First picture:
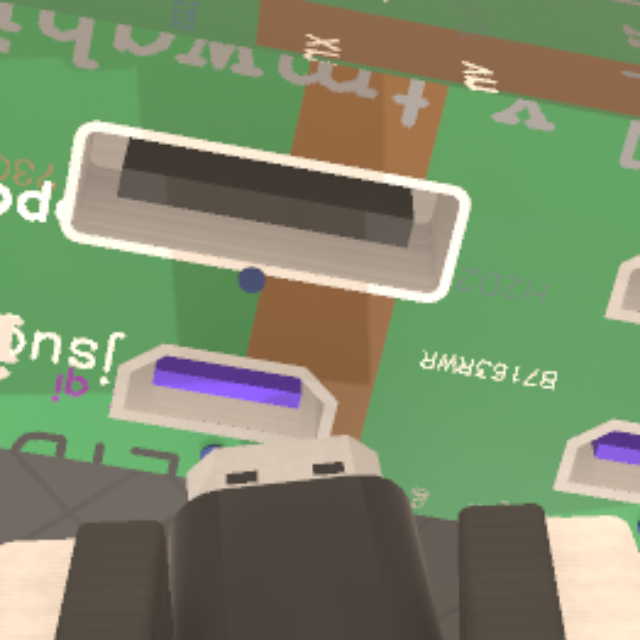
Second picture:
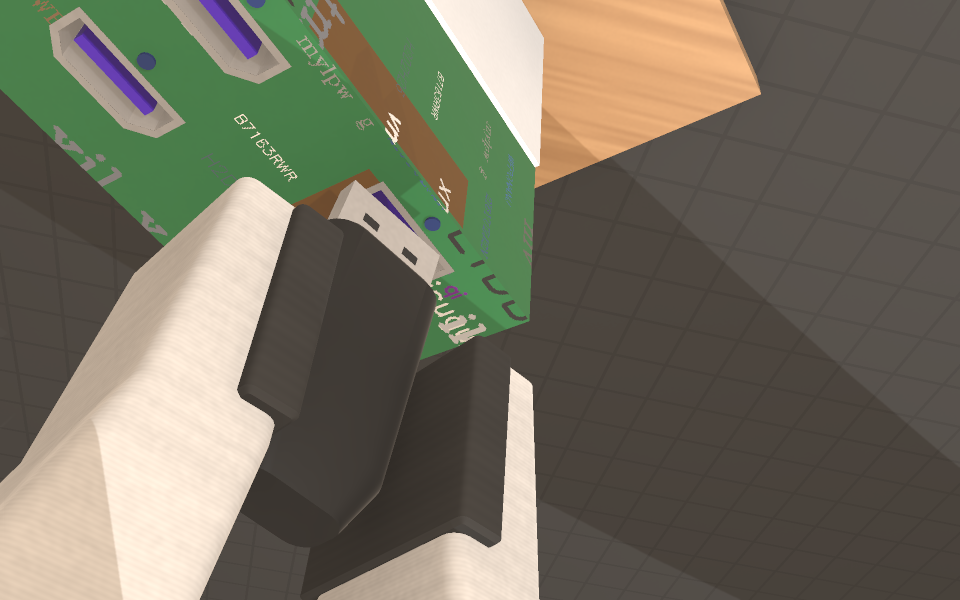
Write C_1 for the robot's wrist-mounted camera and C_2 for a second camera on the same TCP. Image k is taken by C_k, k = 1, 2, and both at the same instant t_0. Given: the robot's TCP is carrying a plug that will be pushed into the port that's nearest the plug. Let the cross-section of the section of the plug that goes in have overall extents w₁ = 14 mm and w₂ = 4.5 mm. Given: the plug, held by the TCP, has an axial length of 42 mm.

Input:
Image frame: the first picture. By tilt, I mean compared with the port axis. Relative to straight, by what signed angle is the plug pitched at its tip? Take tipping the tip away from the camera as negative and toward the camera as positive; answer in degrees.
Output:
-3°
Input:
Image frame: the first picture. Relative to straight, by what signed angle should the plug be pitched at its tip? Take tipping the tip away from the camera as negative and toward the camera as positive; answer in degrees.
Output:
+3°
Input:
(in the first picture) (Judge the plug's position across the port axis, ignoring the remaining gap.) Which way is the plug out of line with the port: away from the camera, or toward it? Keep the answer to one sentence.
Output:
It is out of line away from the camera.
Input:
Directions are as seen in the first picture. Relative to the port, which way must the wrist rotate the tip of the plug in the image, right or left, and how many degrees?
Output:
Right, 6 degrees
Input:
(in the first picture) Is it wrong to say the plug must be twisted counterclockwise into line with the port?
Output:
Yes
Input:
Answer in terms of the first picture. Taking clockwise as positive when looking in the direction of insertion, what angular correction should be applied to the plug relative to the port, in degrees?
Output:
14°
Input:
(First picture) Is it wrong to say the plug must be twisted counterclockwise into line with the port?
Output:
Yes
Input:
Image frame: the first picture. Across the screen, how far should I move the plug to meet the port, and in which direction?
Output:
5 mm to the left
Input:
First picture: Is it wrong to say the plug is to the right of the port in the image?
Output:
No
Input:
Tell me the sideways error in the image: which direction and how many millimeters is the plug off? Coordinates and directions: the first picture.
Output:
Right, 5 mm
